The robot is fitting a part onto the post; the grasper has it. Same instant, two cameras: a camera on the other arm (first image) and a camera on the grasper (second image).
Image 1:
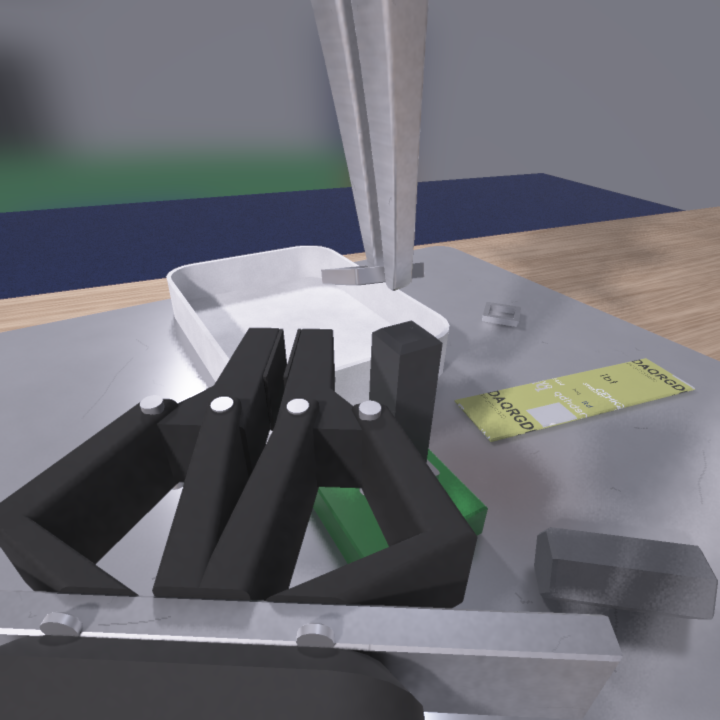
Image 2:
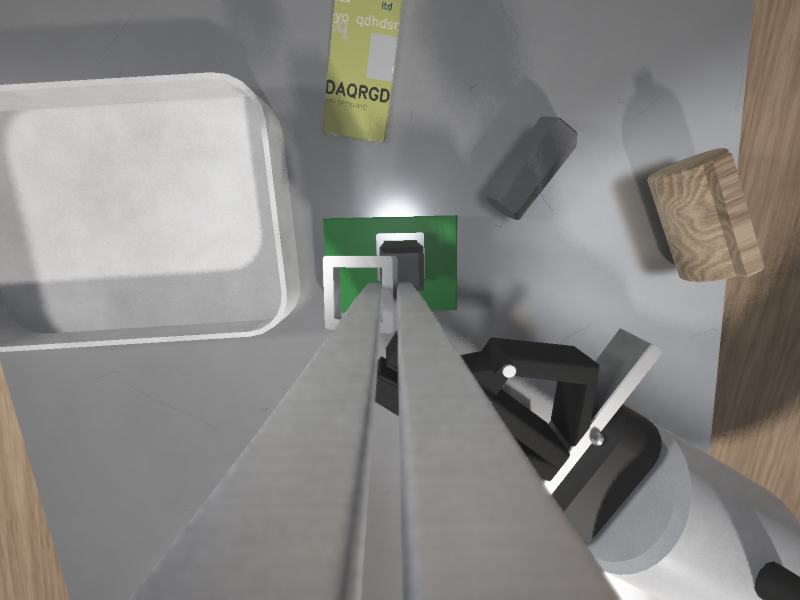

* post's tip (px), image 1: (407, 331)
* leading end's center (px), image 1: (371, 281)
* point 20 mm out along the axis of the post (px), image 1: (412, 269)
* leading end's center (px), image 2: (363, 292)
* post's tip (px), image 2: (402, 269)
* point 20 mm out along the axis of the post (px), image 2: (402, 277)
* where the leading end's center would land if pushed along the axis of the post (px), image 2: (366, 286)
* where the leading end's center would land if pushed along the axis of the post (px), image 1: (370, 318)

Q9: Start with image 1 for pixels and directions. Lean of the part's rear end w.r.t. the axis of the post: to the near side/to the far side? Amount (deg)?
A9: far side, 19 degrees

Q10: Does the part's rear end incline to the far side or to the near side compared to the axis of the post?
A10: far side

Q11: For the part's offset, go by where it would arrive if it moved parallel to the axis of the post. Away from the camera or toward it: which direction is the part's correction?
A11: Toward the camera.

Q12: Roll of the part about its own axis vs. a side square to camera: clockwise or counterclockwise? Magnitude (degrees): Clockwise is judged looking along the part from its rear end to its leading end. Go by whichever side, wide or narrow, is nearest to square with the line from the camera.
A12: counterclockwise, 30 degrees

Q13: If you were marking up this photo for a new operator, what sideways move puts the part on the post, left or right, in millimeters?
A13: Right, 12 mm

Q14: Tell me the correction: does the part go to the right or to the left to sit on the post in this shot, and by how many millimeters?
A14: To the right, 12 millimeters
